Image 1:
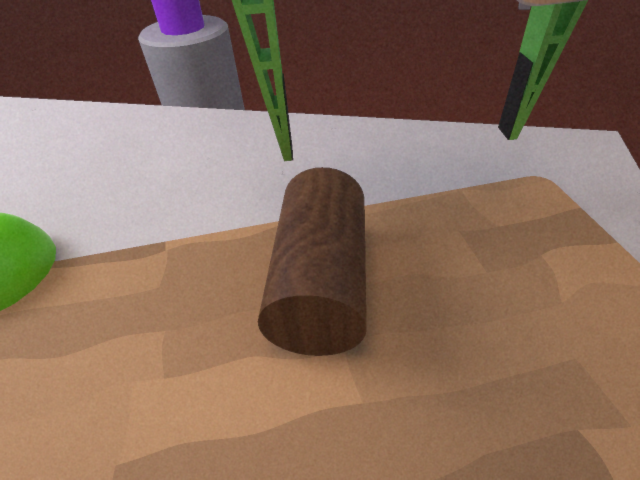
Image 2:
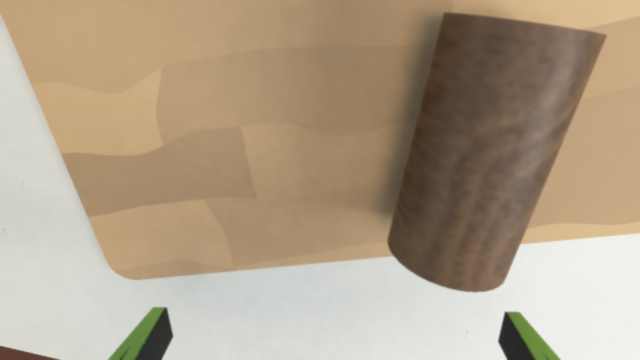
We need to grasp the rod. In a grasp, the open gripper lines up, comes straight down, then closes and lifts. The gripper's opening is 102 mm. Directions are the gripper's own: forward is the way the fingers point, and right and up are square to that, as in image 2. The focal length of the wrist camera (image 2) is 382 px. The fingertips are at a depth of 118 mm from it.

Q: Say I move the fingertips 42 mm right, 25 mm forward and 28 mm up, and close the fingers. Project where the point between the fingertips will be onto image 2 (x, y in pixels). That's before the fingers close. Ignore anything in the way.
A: [456, 207]

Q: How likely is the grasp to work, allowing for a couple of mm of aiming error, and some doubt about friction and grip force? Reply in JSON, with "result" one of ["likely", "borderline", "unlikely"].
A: {"result": "likely"}
